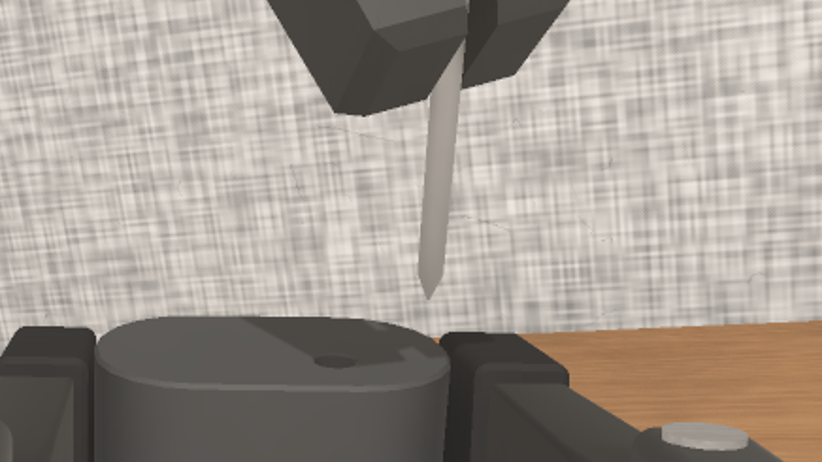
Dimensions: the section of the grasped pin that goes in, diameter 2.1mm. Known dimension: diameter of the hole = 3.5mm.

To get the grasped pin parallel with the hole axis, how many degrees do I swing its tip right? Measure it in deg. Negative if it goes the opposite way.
-1
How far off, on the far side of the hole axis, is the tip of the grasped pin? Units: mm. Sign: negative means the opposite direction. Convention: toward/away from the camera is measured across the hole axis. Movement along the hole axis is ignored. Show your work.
Tip at (428, 298), hole at (334, 360)
Gap along the axis ≈ 4.7 mm
Pushed straight in, it lands at (424, 350)
Its miss has a component of 15.7 px to the far side
Scale that way ≈ 3.87 px/mm
Offset = 15.7 / 3.87 = 4.1 mm
Answer: 4.1
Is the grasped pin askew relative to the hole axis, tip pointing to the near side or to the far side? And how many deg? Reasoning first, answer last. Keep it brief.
If it were straight, the grasped pin would be seen about 73° from end-on
It's seen about 43° from end-on
Its rear end leans 73 - 43 = 30° to the near side, so its tip points to the far side
Answer: 30° to the far side
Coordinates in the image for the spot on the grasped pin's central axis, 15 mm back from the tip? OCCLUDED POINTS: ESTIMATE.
(439, 165)
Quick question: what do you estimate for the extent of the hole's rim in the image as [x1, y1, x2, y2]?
[313, 353, 356, 367]
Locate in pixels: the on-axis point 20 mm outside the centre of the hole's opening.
(348, 121)
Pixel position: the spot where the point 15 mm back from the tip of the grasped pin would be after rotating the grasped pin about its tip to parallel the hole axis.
(442, 120)
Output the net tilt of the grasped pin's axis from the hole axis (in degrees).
31
